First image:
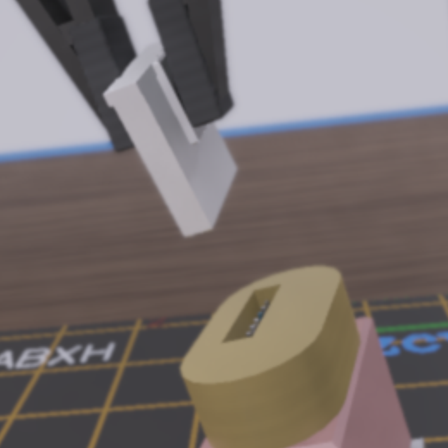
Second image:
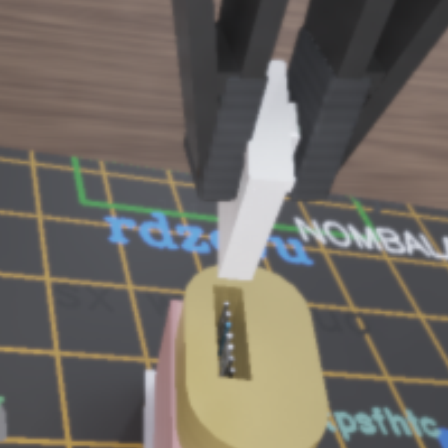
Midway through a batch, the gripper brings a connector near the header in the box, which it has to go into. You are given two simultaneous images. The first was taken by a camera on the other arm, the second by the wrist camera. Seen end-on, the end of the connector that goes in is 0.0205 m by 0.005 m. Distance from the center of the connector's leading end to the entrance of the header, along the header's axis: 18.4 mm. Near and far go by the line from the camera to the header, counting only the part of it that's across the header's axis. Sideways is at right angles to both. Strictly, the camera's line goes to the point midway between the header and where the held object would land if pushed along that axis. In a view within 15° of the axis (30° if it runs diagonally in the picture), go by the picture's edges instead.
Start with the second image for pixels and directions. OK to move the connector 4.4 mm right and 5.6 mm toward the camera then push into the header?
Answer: No. Swing the connector's back end 13 degrees away from the camera, pivoting on its leading end. Then make that move, and guide it straight in.
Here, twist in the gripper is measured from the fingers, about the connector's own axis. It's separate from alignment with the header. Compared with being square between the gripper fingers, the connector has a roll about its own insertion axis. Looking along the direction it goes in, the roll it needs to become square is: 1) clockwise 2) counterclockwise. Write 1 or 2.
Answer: 2
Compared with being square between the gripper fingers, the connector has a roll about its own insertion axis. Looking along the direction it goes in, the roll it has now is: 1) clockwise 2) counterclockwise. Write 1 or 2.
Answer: 1
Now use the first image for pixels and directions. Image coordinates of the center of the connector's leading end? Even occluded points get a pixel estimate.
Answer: (213, 202)
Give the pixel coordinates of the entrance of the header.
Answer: (253, 311)
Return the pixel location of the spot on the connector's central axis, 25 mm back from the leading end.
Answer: (145, 70)
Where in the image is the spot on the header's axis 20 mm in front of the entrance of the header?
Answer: (213, 200)
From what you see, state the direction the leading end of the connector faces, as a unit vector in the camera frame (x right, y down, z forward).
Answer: [0.39, 0.82, 0.42]
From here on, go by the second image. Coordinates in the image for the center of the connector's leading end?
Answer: (233, 226)
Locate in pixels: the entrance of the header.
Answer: (231, 329)
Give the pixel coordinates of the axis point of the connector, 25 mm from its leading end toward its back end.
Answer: (266, 123)
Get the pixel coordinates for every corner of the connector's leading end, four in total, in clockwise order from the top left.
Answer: (217, 177), (247, 179), (250, 281), (218, 278)
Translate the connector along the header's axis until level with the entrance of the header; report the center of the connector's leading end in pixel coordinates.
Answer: (213, 300)
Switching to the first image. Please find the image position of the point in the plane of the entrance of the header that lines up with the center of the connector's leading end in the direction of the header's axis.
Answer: (248, 299)
